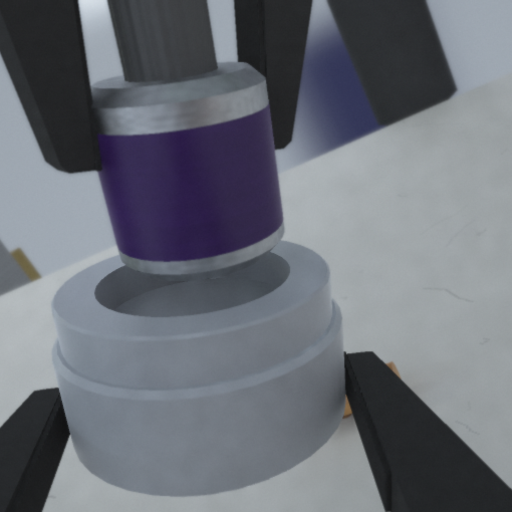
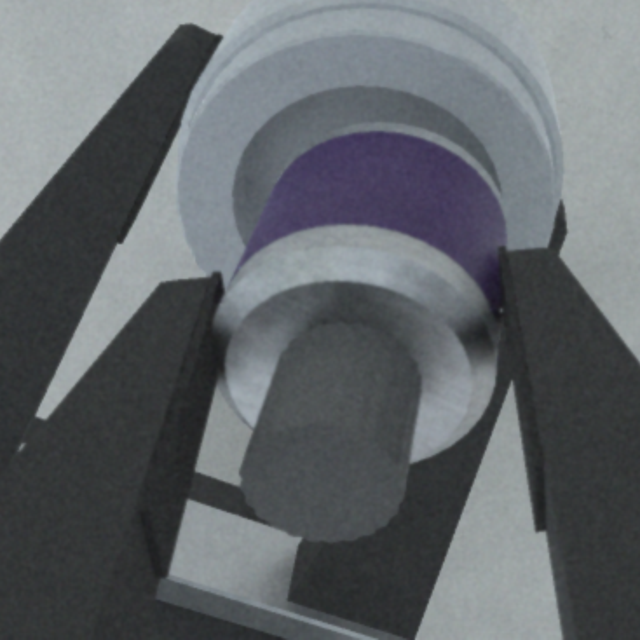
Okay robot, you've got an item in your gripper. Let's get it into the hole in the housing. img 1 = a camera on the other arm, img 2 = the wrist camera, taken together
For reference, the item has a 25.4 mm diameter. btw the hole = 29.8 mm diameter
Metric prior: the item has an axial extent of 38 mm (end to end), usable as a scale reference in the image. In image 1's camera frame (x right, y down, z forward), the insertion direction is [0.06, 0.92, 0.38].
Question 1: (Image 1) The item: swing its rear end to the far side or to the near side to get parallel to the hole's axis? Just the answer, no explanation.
far side
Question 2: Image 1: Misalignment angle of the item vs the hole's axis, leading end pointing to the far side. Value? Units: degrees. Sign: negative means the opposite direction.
4
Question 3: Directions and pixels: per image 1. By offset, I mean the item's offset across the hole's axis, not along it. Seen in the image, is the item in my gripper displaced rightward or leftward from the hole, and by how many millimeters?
Rightward, 2.2 mm
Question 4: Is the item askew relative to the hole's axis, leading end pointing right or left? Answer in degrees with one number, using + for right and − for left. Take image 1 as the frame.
3
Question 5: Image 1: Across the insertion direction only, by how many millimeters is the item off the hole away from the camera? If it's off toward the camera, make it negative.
+1.8 mm
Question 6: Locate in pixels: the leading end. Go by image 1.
(205, 250)
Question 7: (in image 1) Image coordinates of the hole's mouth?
(194, 276)
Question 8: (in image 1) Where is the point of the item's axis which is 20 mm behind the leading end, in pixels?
(180, 120)
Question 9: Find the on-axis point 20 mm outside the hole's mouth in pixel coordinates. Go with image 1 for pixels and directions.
(175, 145)
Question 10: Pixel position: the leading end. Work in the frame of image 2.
(392, 216)
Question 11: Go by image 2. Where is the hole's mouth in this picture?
(369, 207)
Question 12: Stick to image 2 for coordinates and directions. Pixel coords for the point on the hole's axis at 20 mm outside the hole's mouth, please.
(351, 313)
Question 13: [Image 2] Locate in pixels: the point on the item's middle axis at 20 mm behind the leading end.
(361, 333)
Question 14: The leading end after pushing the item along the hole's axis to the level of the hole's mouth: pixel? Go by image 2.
(394, 201)
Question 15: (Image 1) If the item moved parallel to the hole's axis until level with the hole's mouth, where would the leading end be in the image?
(208, 270)
